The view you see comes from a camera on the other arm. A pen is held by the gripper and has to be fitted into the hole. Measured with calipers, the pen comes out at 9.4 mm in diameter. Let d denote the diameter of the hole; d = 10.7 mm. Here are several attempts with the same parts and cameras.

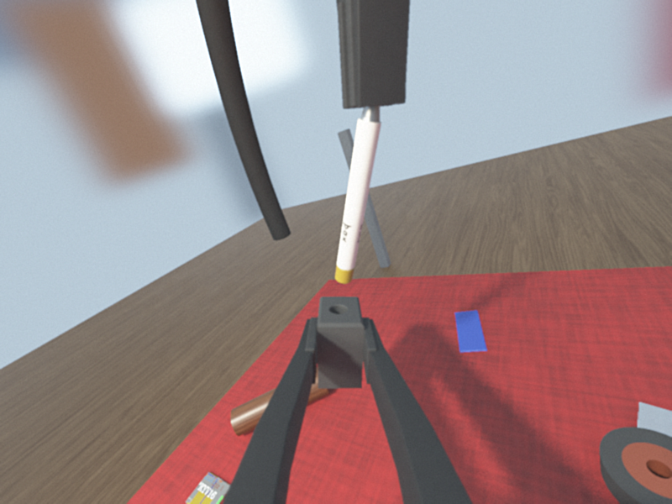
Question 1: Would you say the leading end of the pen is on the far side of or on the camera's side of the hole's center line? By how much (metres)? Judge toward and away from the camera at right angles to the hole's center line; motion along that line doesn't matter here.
Camera's side, 0.010 m

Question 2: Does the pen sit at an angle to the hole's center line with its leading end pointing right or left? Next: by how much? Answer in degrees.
Left, 6.9°

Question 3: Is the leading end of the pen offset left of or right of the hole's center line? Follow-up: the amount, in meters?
Right, 0.003 m
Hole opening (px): (338, 309)
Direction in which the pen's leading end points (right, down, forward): [-0.11, 0.84, 0.53]

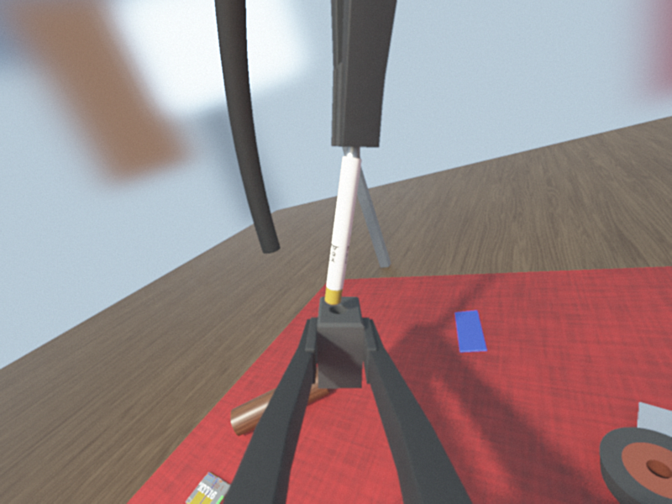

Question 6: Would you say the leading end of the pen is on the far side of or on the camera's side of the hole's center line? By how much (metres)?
Camera's side, 0.004 m

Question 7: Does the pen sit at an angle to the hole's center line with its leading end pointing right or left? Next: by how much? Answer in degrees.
Left, 7.1°

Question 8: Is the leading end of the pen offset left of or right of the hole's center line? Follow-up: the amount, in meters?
Left, 0.003 m
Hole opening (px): (338, 309)
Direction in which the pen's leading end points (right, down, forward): [-0.12, 0.94, 0.31]
